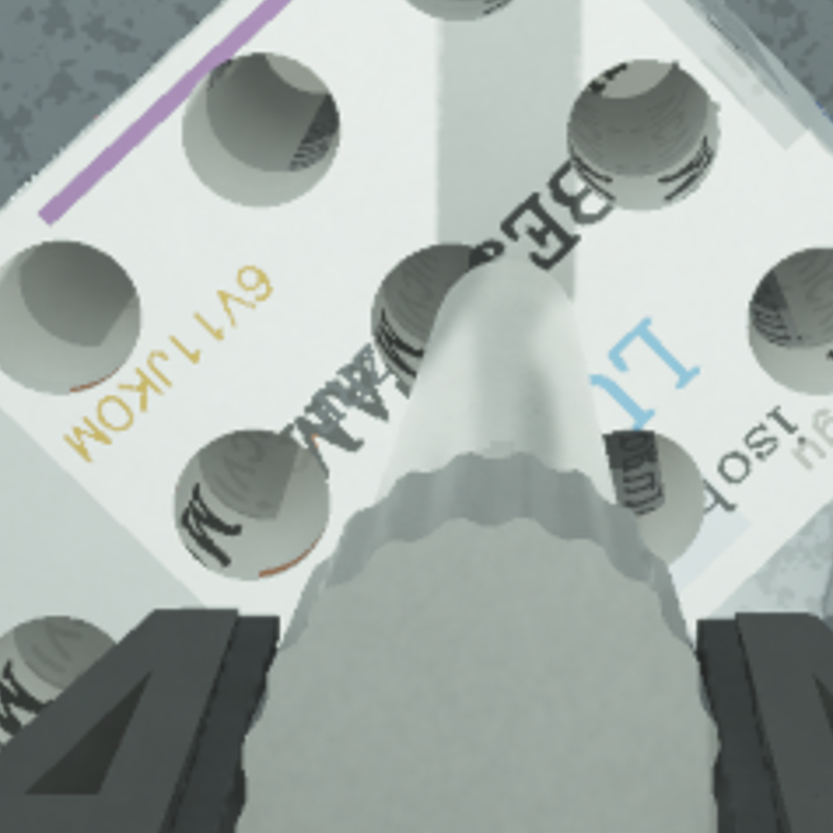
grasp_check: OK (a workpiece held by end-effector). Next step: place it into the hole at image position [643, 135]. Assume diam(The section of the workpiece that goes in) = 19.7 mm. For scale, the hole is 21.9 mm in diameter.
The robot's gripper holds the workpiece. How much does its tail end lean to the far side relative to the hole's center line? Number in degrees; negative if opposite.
-17
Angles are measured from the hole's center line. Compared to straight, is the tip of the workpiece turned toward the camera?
No
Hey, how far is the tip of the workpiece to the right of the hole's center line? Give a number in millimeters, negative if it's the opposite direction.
-21
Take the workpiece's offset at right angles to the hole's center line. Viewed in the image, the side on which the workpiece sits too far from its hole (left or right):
Left
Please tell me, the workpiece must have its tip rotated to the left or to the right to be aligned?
To the right.
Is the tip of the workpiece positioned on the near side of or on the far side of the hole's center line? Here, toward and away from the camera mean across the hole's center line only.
far side
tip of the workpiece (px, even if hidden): x=505, y=334
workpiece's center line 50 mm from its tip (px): x=500, y=437
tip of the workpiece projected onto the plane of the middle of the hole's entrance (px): x=506, y=320
